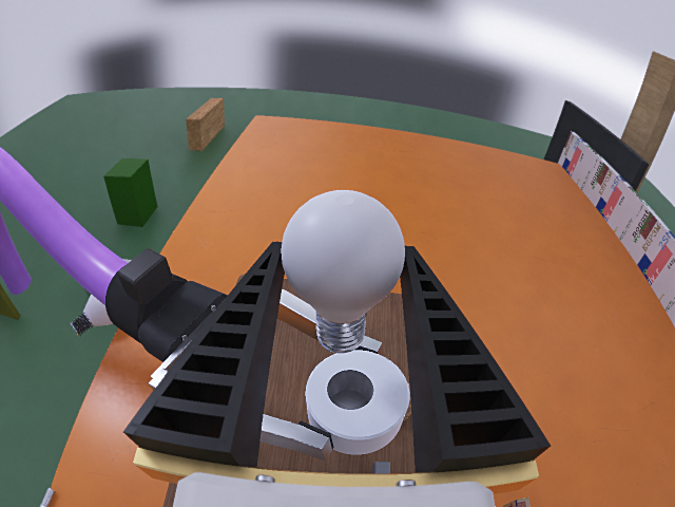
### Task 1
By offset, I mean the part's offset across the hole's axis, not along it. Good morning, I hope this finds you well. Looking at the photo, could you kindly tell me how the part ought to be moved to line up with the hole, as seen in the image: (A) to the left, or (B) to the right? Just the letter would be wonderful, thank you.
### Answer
B
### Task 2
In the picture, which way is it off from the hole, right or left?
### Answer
left
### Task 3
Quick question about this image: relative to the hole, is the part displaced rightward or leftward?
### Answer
It's displaced leftward.
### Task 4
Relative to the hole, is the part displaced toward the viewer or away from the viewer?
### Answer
Away from the viewer
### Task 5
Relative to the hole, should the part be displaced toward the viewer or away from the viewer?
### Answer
Toward the viewer
